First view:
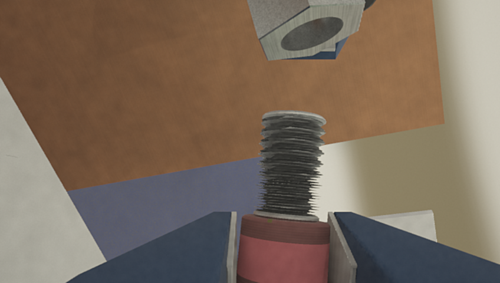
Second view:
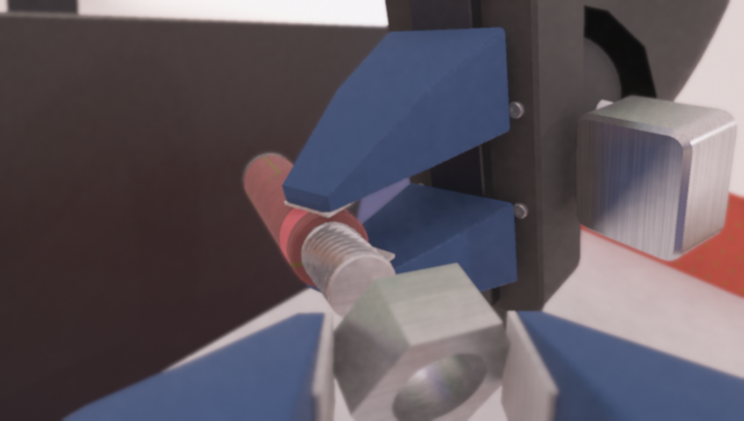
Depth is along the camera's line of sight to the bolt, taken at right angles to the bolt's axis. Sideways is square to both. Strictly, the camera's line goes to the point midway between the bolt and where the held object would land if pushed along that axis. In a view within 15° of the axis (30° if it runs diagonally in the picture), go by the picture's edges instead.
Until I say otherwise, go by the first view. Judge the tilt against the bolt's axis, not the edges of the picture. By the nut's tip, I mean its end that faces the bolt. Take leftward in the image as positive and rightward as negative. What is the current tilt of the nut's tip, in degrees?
-20°
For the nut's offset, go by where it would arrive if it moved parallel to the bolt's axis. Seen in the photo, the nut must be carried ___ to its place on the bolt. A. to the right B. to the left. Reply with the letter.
B
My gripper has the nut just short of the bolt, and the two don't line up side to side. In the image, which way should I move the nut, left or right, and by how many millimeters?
Left, 3 mm
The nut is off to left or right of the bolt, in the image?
Right
